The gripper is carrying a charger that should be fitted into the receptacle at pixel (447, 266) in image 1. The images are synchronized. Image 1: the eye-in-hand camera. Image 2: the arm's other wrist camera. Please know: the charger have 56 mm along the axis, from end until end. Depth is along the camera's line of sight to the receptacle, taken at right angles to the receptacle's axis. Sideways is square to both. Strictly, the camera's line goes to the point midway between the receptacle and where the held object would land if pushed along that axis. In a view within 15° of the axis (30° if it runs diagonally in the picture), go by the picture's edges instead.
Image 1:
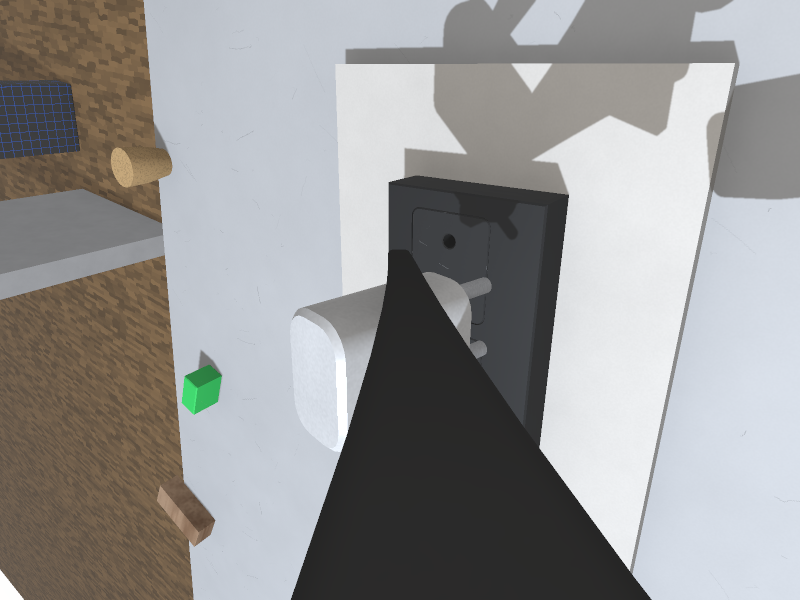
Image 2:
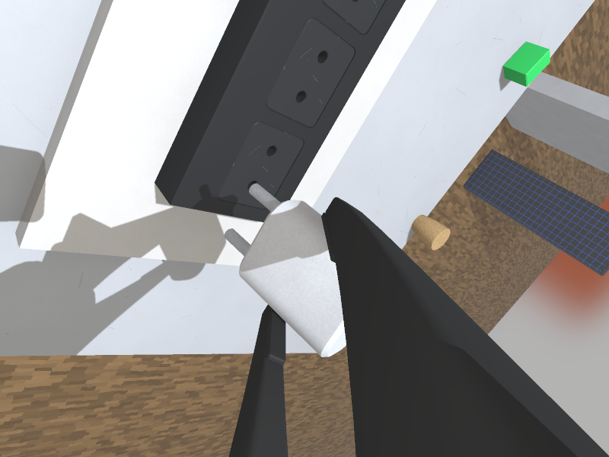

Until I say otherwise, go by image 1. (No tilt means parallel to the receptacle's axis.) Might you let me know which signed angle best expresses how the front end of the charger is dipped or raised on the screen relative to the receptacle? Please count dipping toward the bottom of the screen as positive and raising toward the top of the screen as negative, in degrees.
+9°
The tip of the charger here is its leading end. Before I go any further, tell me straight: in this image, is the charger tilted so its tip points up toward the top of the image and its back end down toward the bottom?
No
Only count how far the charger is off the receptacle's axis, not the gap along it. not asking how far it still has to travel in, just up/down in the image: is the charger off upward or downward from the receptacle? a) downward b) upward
a
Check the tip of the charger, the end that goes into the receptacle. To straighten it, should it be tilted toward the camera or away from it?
Away from it
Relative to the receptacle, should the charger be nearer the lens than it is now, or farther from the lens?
Farther
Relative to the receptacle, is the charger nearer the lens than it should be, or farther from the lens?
Nearer
